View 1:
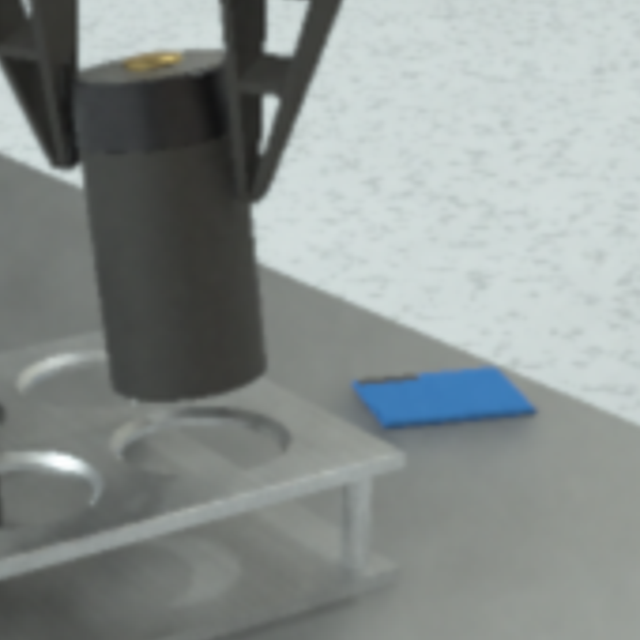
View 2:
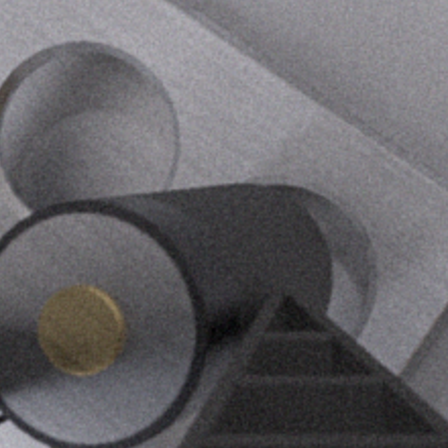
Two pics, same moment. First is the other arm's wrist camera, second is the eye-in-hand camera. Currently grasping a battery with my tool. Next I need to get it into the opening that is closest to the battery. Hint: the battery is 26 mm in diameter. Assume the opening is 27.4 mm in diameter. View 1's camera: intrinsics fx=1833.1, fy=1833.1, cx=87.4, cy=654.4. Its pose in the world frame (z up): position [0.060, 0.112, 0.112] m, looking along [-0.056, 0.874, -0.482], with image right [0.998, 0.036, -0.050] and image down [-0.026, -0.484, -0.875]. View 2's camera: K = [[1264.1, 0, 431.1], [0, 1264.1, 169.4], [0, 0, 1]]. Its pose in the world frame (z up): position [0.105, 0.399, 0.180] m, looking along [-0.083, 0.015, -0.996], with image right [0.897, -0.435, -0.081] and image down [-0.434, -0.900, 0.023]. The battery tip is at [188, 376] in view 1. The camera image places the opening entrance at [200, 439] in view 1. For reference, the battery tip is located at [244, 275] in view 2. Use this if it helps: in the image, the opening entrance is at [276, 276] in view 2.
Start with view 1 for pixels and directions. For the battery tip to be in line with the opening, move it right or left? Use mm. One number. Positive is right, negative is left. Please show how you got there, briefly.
Leading end at [188, 376], opening at [200, 439]
Gap along the axis ≈ 10.3 mm
Pushed straight in, it lands at [190, 434]
Its miss has a component of 10.1 px left
Scale that way ≈ 5.99 px/mm
Offset = 10.1 / 5.99 = 1.7 mm
Final answer: 1.7

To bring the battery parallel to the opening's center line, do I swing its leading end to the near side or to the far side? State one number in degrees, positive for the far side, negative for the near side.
2

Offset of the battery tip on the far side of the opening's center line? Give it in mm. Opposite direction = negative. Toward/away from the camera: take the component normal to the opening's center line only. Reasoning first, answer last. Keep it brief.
View 1: leading end at [188, 376], opening at [200, 439]
View 2: leading end at [244, 275], opening at [276, 276]
Let g be the gap along the axis, d the offset away from view 1's camera, and s the offset to the right in view 1
s ≈ -1.7 mm
In view 1 it looks 10.4 mm out along the axis: 0.93 g + 0.38 d = 10.4
In view 2 it looks -2.3 mm across the axis (down is positive): -1.0 d + 0.04 s = -2.3
Solving: g = 10.3 mm, d = 2.2 mm
Final answer: 2.2
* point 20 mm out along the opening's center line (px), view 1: [198, 324]
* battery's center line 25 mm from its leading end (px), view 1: [171, 226]
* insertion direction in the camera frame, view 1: [0.05, 0.87, 0.48]
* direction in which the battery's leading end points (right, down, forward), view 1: [0.14, 0.89, 0.44]
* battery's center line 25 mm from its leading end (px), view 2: [177, 297]
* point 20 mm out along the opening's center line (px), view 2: [245, 293]
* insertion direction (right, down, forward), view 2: [0.08, -0.02, 1.00]
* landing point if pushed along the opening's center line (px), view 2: [260, 267]

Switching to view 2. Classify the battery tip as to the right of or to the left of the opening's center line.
left

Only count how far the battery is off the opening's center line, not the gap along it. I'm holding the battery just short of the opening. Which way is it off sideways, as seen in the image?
Left.

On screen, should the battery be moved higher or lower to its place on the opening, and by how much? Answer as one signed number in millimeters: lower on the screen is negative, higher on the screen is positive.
-1.3 mm

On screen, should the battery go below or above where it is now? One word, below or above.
below
